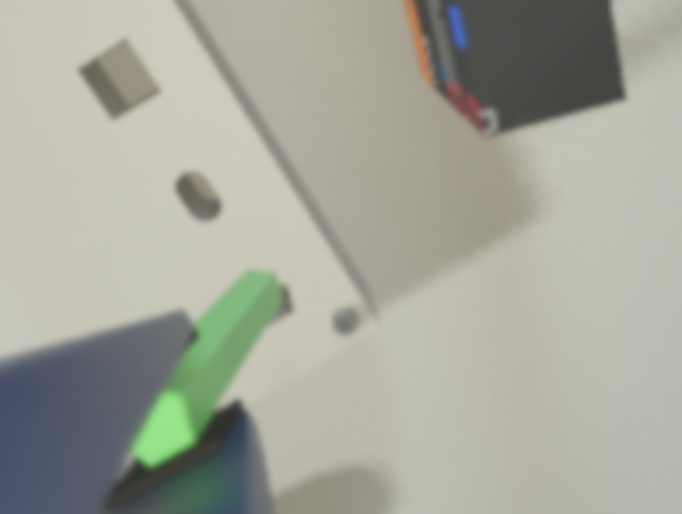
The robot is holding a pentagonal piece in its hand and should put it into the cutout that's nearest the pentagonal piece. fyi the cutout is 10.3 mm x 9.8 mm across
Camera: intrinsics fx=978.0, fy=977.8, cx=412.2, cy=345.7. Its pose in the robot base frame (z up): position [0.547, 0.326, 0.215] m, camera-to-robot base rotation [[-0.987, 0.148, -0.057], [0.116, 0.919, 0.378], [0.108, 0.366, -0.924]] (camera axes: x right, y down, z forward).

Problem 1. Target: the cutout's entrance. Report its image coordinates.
(270, 302)
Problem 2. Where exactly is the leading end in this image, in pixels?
(260, 289)
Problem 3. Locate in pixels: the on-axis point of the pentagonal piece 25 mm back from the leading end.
(239, 316)
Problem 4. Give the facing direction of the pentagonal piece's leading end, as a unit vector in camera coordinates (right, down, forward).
[-0.02, -0.23, 0.97]
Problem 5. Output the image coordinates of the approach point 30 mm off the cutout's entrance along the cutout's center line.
(265, 357)
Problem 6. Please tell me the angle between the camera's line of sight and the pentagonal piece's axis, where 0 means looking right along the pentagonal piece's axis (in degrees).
13
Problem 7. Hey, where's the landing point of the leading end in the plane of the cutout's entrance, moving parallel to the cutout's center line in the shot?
(262, 270)
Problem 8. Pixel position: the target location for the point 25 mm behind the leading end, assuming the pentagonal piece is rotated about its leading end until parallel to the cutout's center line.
(254, 337)
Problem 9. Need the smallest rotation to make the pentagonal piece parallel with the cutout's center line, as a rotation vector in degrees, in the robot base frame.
[-9, -4, 0]
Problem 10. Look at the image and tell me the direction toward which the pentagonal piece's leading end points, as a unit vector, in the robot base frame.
[-0.07, 0.16, -0.98]
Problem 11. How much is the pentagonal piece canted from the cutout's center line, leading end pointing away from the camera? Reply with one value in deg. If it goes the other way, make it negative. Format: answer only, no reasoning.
8
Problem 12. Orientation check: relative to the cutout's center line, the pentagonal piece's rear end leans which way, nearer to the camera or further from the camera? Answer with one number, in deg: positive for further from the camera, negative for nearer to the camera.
-8
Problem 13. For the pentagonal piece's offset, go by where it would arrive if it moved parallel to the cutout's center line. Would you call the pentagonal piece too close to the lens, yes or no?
Yes
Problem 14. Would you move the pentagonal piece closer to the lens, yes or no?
No
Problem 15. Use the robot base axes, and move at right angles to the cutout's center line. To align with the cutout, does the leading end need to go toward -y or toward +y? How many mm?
7.0 mm +y
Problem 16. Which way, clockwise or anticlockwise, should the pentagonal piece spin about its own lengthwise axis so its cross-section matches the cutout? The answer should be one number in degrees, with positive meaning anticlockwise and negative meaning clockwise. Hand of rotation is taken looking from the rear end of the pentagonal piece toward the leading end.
1
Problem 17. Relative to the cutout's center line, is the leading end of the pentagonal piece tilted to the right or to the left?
right
